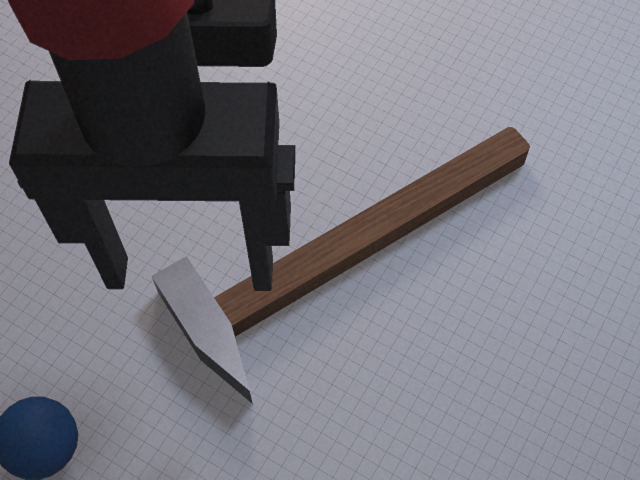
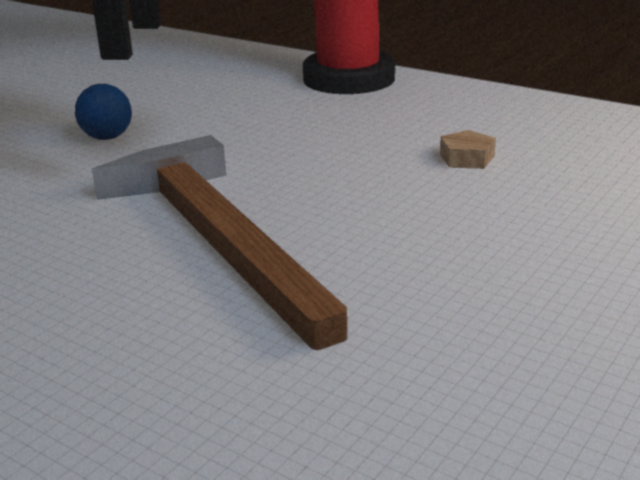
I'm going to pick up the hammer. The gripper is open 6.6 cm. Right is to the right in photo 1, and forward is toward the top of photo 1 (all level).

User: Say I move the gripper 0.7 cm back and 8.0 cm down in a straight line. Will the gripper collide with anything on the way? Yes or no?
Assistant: No
